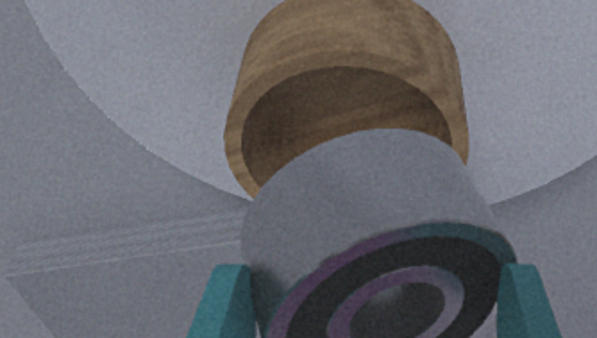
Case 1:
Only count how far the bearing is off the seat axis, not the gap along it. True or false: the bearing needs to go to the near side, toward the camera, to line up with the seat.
False
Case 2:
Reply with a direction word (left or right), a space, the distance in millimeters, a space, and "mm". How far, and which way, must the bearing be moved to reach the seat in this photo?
left 2.6 mm
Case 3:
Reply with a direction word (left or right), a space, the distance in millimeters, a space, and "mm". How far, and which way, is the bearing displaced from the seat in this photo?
right 2.6 mm
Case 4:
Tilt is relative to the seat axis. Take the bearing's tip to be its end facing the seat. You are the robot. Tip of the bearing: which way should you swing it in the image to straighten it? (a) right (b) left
a
